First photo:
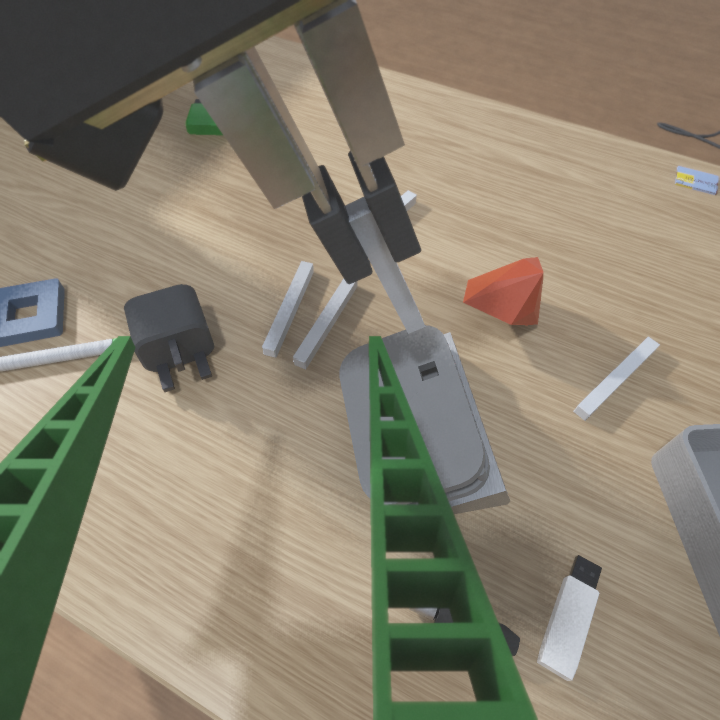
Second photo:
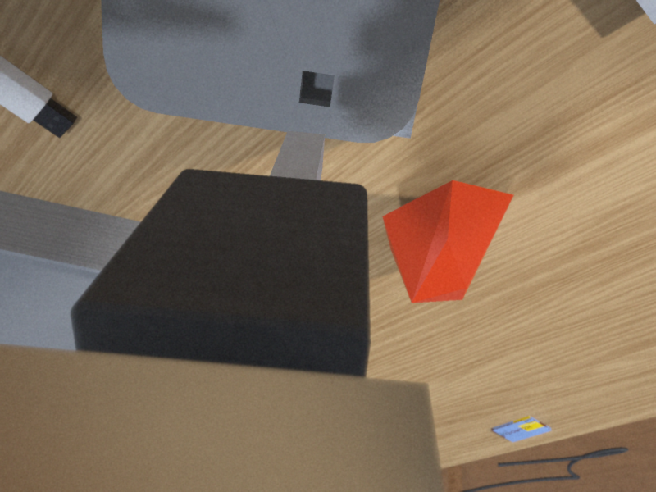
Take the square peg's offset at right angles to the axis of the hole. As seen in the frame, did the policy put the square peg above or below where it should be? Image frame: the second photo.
Below

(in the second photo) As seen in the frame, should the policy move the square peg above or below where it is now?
Above

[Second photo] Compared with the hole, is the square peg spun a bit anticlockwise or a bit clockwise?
anticlockwise
